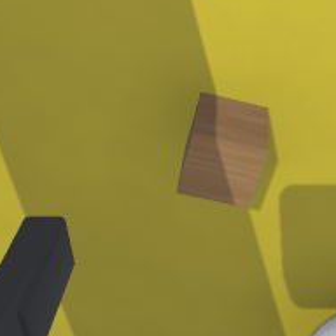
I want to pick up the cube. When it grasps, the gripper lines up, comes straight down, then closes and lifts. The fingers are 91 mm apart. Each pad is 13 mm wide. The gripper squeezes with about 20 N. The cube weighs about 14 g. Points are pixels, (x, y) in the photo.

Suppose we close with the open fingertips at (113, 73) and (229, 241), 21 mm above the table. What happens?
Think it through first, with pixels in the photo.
Way in: clear.
The fingers overlap it by 7 mm from their tips.
They meet a corner or a slope.
That's too steep for friction to hold.
Answer: It slips out as the fingers close.
